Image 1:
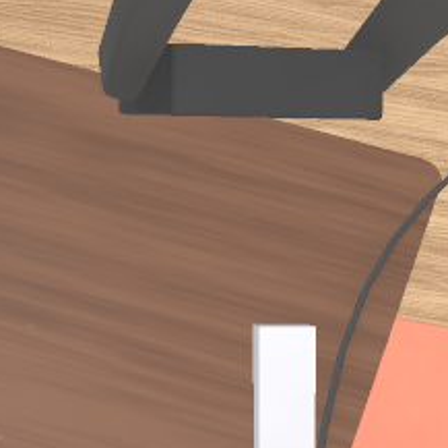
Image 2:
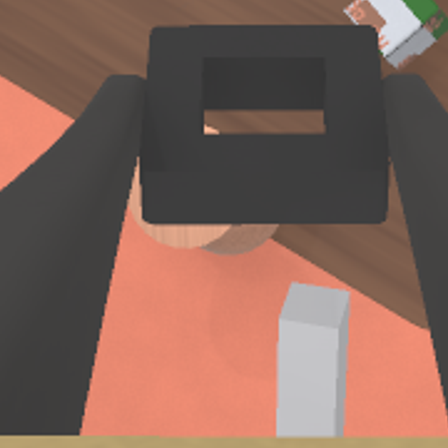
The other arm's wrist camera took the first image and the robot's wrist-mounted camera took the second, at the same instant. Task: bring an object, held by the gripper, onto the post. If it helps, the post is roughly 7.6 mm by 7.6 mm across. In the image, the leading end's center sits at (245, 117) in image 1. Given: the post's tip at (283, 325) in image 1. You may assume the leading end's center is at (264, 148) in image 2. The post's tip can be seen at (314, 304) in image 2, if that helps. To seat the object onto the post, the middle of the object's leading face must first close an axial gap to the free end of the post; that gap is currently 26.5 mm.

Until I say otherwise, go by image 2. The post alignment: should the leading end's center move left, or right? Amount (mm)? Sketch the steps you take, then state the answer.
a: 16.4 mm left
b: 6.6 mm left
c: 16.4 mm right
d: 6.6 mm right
Leading end at (264, 148), post at (314, 304)
Gap along the axis ≈ 26.5 mm
Pushed straight on, it lands at (261, 325)
Its miss has a component of 52.5 px left
Scale that way ≈ 8.01 px/mm
Offset = 52.5 / 8.01 = 6.6 mm
Answer: d
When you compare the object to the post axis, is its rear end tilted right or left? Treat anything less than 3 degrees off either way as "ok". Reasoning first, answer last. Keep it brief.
Leading end at (264, 148)
10 mm back along its center line: (263, 79)
If it were straight, that would be at (264, 74)
The difference has a component of 1.0 px left
At about 8.87 px/mm, that's 1.0 / 8.87 = 0.1 mm
Its rear end leans asin(0.1 / 10) = 1° that way, so its leading end points right
Answer: ok
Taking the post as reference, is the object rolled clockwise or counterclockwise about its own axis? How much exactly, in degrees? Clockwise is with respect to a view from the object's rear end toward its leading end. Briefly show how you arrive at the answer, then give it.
Across its leading end, its midline runs from (147, 148) to (380, 147)
Matched to the post, that would run from (152, 131) to (379, 165)
So it's rolled about 13° counterclockwise
Answer: counterclockwise, 13 degrees
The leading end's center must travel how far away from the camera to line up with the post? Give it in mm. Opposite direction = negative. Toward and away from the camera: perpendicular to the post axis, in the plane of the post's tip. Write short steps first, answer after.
Image 2: leading end at (264, 148), post at (314, 304)
Image 1: leading end at (245, 117), post at (283, 325)
Let g be the gap along the axis, d the offset away from image 2's camera, and s the offset to the right in image 2
s ≈ -6.6 mm
In image 2 it looks 17.8 mm out along the axis: 0.78 g + 0.63 d + 0.01 s = 17.8
In image 1 it looks 26.2 mm out along the axis: 1.0 g + 0.04 d + 0.01 s = 26.2
Solving: g = 26.4 mm, d = -4.4 mm
Answer: 4.4
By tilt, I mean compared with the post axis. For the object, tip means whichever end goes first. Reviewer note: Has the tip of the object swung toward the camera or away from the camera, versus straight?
The tip has swung 6° away from the camera.
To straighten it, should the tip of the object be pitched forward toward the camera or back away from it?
The tip should be pitched forward toward the camera.
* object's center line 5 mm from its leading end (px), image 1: (246, 75)
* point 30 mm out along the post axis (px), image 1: (283, 93)
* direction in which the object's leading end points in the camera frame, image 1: [-0.02, 0.96, 0.30]
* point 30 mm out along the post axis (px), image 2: (321, 103)
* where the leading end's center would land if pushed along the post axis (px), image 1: (247, 327)
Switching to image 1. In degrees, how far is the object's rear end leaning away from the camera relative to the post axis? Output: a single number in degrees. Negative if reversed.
-5
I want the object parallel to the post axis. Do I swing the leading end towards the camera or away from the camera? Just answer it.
towards
